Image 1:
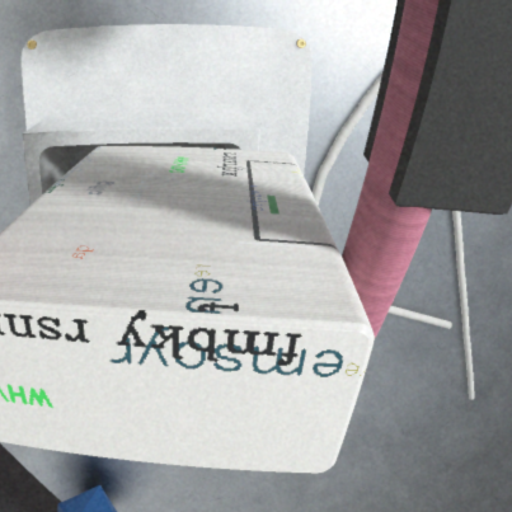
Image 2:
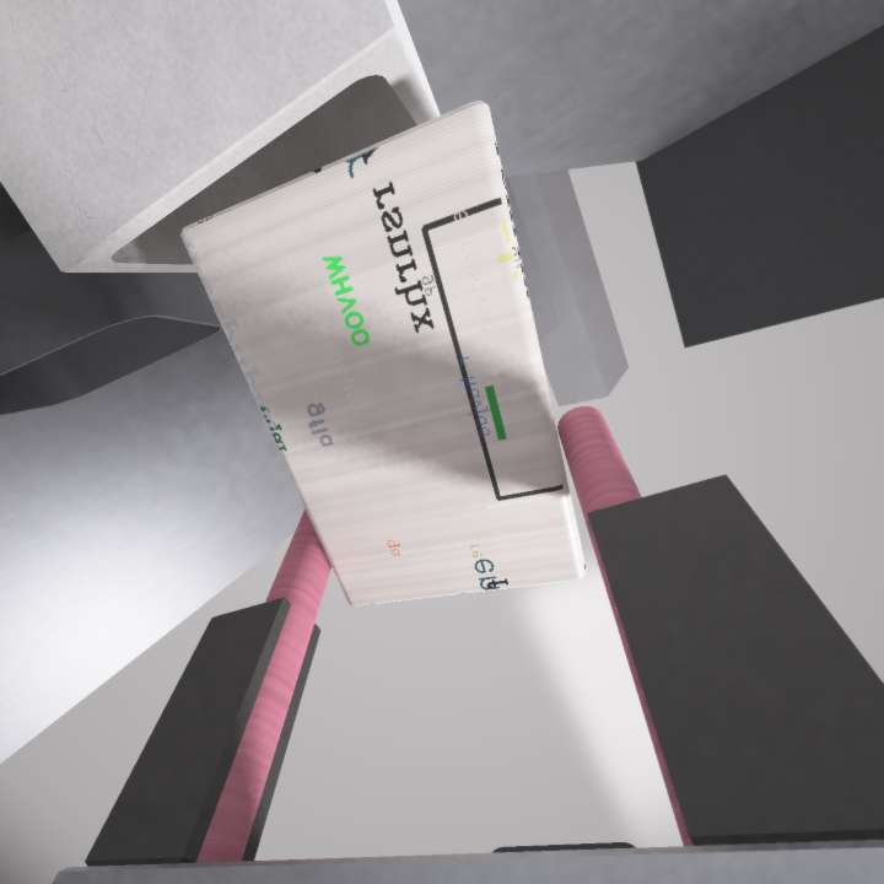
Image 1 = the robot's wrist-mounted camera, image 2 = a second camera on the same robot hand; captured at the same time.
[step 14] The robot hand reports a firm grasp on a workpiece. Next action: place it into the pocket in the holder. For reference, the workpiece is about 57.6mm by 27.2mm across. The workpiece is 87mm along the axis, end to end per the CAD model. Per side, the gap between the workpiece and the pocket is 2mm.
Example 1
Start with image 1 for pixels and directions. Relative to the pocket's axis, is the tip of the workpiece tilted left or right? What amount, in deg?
8° right

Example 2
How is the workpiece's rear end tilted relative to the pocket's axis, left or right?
Left

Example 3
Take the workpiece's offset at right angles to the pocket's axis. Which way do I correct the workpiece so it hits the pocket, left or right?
left

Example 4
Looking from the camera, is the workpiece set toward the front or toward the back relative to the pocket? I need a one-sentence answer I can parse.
It is set toward the front.
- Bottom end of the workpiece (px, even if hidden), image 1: (192, 192)
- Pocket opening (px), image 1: (141, 192)
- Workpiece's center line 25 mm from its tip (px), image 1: (184, 223)
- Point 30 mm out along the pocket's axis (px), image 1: (136, 229)
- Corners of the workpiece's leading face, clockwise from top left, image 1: (96, 148), (292, 155), (284, 238), (101, 228)
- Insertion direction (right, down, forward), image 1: [-0.01, -0.51, 0.86]
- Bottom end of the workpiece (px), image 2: (343, 184)
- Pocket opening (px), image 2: (270, 193)
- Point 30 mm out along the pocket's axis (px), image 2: (341, 334)
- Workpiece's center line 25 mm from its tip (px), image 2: (386, 317)
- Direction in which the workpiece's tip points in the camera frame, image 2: [-0.29, -0.90, -0.33]
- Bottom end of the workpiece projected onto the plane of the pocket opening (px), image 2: (326, 149)
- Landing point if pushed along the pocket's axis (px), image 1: (191, 186)
